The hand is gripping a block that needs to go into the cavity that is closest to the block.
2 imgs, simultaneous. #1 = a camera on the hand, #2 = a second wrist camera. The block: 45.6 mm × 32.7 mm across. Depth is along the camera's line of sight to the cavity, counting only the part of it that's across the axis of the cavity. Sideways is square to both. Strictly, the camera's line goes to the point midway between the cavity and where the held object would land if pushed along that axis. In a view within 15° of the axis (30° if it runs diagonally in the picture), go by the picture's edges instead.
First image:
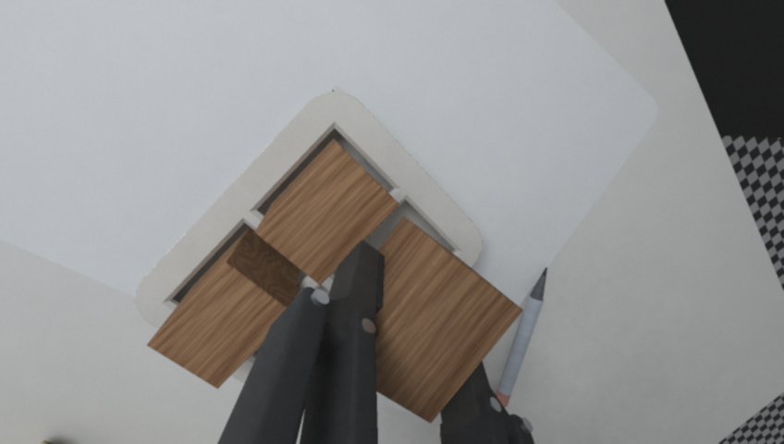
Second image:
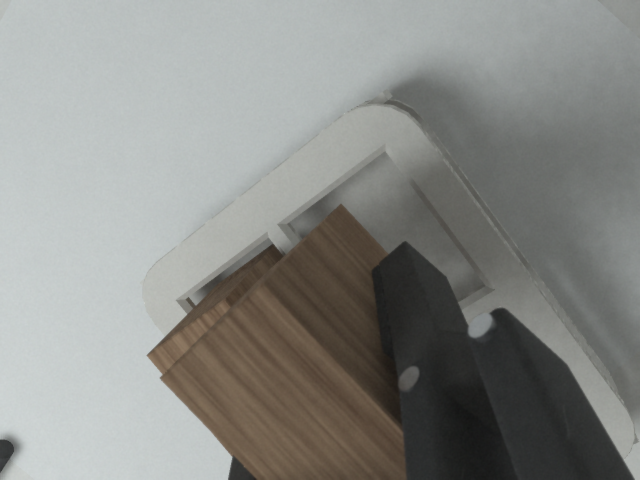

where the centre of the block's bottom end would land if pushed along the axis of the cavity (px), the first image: (389, 256)
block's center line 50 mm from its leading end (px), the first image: (430, 330)
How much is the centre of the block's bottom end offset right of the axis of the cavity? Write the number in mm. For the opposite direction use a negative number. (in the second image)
-3
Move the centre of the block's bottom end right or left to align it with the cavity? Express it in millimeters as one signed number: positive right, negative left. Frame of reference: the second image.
+3
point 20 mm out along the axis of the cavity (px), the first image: (404, 277)
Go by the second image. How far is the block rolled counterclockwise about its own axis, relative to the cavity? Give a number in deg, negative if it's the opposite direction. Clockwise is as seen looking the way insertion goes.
+7
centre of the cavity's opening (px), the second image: (383, 256)
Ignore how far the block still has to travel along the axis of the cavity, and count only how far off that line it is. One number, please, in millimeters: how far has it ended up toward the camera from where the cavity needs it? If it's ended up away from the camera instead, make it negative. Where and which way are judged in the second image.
-4 mm
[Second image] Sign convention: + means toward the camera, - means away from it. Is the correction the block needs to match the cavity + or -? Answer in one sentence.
The correction is +.
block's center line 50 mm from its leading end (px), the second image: (303, 399)
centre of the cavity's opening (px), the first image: (396, 262)
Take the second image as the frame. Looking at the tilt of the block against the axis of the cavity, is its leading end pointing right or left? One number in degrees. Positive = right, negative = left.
+4
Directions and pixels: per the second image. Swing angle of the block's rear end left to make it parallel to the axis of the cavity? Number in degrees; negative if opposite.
-4
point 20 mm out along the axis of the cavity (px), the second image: (376, 278)
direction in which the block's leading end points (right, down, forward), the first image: [-0.17, -0.21, 0.96]
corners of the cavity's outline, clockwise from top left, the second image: (285, 225), (384, 152), (486, 288), (383, 350)
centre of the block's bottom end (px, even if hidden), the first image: (400, 278)
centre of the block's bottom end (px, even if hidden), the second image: (357, 300)
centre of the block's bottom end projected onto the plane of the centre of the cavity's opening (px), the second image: (370, 265)
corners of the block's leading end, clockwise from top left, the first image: (404, 217), (458, 258), (397, 335), (341, 298)
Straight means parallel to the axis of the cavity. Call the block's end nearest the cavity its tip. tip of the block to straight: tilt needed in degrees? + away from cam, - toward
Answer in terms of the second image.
+2°
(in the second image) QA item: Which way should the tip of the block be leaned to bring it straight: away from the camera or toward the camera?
The tip should be leaned 2° away from the camera.
